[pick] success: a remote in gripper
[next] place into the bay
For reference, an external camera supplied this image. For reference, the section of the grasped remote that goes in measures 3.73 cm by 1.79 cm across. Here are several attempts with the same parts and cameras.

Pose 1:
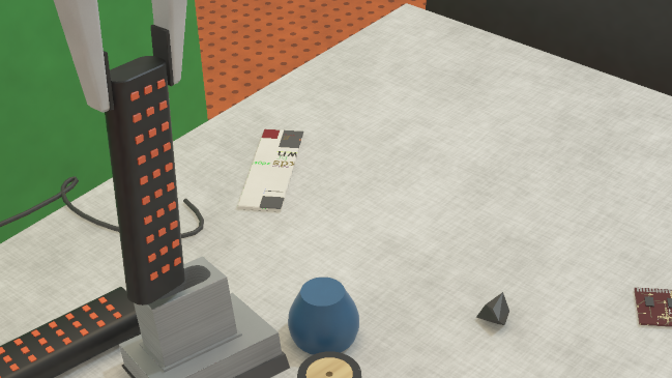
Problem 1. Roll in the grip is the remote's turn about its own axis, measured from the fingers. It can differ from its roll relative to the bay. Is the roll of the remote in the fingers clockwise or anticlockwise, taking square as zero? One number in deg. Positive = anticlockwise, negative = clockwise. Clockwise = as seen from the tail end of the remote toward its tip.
5
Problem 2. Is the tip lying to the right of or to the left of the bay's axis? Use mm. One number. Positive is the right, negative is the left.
-13.1
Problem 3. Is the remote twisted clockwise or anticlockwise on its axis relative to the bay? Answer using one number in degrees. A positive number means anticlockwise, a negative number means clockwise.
19
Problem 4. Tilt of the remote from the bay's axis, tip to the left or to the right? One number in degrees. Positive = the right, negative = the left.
-6
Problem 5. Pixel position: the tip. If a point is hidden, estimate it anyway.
(156, 288)

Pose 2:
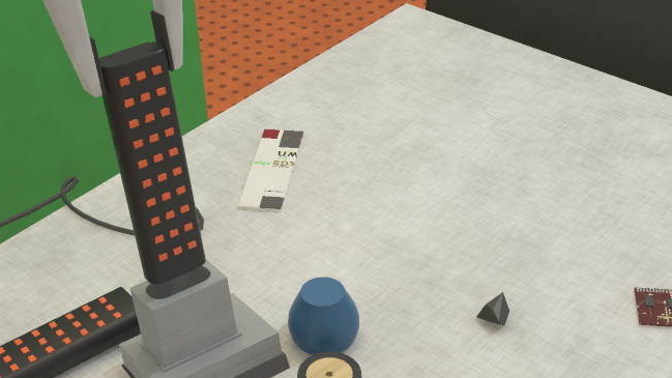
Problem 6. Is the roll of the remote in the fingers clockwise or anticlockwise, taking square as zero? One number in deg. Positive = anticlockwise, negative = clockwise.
0
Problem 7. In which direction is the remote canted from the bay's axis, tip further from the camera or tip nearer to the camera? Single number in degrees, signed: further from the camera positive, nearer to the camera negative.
0
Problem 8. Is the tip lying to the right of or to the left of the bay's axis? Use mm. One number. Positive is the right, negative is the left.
0.0
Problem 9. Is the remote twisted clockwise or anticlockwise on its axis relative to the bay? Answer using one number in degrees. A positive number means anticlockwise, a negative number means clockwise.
0
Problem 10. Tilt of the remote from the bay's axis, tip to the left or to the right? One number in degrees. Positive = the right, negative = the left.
0
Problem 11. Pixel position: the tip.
(175, 269)

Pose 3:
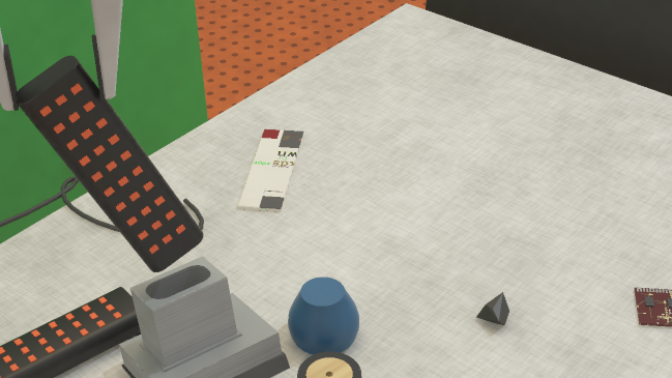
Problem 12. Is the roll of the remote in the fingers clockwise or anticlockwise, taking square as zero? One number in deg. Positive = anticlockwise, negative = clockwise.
16
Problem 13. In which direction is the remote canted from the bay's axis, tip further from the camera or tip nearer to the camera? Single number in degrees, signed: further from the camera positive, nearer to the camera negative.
9
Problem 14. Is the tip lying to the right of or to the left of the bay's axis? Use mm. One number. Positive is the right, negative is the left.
2.7
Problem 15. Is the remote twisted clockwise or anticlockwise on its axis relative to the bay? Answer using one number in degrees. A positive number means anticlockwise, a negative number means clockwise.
-8
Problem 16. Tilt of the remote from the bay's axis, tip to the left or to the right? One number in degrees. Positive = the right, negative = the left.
20
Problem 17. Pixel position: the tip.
(176, 250)

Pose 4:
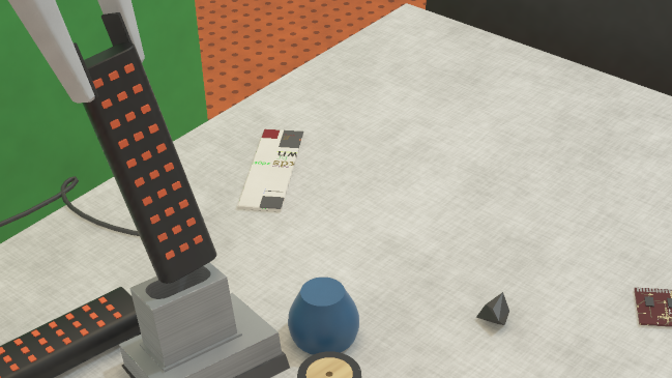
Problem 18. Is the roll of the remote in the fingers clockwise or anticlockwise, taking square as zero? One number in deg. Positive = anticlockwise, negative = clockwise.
-30
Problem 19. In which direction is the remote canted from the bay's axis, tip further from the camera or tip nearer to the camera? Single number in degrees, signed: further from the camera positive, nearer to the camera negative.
-5
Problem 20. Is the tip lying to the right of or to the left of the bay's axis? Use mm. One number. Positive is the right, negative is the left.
7.3
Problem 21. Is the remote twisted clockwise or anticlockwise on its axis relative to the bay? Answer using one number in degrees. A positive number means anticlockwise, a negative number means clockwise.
-2
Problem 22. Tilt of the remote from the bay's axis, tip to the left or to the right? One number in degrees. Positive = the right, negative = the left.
10
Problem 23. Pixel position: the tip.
(187, 266)

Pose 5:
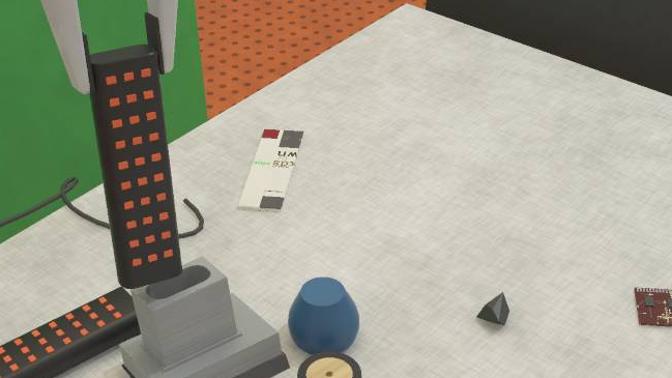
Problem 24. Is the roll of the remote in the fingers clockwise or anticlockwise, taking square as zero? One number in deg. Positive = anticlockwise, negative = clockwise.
-6
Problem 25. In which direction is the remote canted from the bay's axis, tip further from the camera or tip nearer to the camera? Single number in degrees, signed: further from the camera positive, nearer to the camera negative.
-1
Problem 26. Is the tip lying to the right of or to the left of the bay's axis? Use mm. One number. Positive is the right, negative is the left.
-15.0
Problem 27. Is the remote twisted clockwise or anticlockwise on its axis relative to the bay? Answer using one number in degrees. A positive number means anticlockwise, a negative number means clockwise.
-6
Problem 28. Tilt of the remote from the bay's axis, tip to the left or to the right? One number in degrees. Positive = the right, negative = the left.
-4
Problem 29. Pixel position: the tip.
(150, 276)
